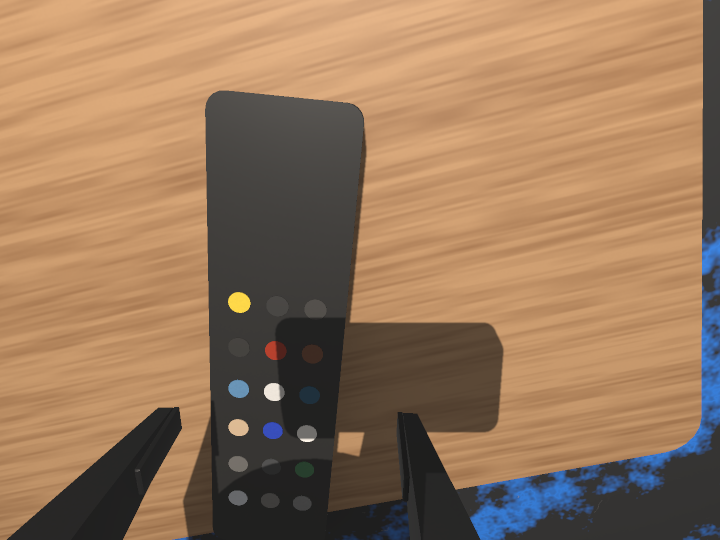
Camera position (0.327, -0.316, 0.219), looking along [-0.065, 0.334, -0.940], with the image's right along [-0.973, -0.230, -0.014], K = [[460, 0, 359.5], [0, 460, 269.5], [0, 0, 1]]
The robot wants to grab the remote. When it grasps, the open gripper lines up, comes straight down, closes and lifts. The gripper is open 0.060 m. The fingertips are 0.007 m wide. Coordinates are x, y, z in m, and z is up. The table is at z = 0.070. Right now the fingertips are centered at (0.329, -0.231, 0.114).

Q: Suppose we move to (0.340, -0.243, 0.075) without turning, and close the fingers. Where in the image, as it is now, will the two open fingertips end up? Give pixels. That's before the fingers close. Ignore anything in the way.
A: (197, 310) and (369, 313)

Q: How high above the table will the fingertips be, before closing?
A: 0.005 m

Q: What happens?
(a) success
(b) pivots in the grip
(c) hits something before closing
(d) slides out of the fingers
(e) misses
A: a
